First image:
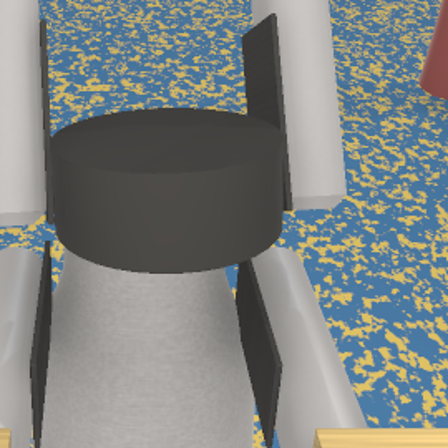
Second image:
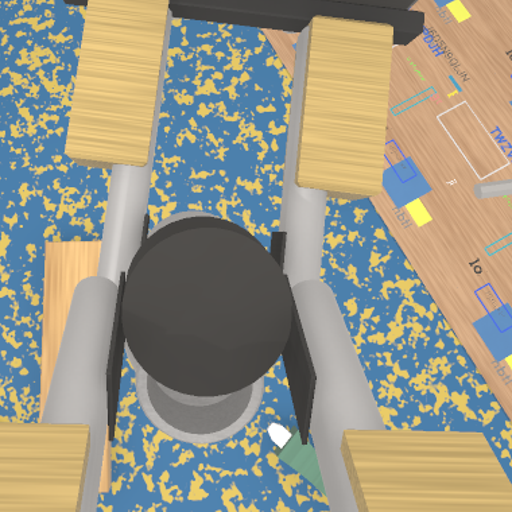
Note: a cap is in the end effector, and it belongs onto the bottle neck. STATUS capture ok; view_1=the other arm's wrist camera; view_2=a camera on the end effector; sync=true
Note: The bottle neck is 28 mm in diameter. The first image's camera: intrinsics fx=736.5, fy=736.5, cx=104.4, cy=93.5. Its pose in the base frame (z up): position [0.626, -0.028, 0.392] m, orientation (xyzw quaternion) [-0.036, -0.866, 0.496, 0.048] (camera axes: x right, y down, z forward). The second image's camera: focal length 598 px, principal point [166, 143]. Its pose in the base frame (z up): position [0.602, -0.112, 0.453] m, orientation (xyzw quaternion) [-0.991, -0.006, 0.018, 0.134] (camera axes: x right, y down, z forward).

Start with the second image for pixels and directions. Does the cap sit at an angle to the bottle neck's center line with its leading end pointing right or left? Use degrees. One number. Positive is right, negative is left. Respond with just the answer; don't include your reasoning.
-3
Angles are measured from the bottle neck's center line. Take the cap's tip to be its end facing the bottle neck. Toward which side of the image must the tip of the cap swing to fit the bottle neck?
Right
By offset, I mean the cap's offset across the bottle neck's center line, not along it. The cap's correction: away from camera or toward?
Away from the camera.
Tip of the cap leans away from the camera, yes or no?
Yes
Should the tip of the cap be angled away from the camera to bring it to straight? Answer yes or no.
no
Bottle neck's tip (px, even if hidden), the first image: [144, 187]
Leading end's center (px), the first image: [167, 223]
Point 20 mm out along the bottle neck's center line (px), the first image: [145, 73]
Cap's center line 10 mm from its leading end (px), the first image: [165, 157]
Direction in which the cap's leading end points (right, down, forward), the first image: [0.05, 0.97, 0.22]
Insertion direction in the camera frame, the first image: [0.00, 0.98, 0.18]
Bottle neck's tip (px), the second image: [199, 383]
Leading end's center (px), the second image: [201, 292]
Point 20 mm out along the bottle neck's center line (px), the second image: [202, 436]
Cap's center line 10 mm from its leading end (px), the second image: [205, 307]
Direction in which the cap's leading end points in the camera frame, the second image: [-0.02, -0.05, 1.00]
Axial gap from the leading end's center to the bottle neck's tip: 1.1 mm
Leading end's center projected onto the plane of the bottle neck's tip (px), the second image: [201, 290]
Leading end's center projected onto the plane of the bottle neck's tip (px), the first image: [167, 230]
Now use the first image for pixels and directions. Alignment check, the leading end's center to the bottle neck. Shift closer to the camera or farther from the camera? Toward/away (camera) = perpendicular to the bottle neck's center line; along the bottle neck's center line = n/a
Farther
